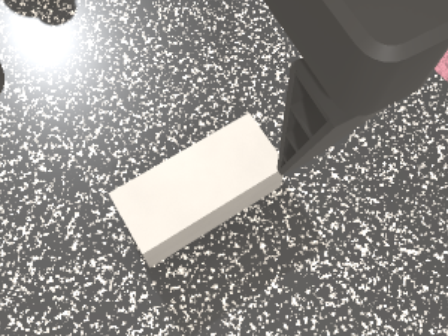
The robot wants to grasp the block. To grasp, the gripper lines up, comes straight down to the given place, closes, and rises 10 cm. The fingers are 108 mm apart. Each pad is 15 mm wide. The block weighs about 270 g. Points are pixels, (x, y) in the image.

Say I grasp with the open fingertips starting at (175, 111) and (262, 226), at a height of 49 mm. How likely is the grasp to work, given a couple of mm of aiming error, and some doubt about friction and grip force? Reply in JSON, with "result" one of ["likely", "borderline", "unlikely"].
{"result": "borderline"}
